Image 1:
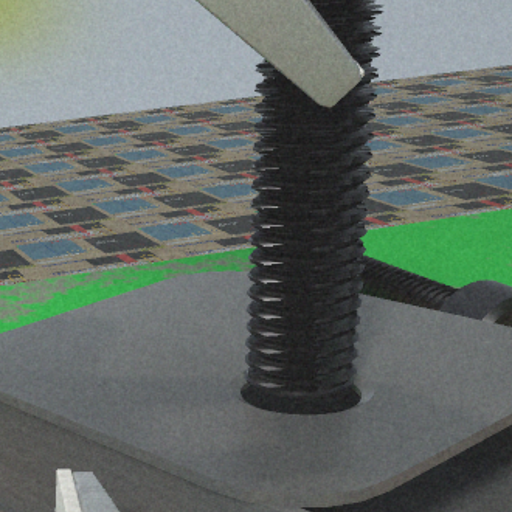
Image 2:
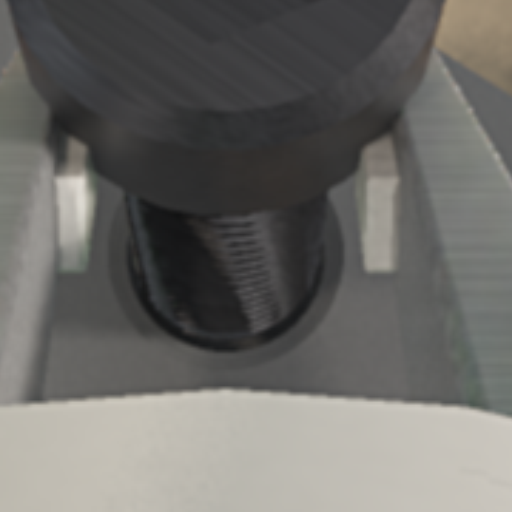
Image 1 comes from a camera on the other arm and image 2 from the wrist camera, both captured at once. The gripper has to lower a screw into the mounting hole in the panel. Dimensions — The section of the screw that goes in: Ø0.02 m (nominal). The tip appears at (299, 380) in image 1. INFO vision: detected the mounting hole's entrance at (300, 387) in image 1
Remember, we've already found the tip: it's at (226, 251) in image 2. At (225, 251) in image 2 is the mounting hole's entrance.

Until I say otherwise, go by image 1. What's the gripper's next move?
It's lined up and straight, so guide it straight in.
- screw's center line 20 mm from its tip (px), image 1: (304, 276)
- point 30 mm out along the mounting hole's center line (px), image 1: (309, 227)
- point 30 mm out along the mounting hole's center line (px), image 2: (225, 171)
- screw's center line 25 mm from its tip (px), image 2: (226, 186)
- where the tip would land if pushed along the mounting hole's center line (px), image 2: (226, 254)
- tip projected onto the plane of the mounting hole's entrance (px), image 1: (298, 387)
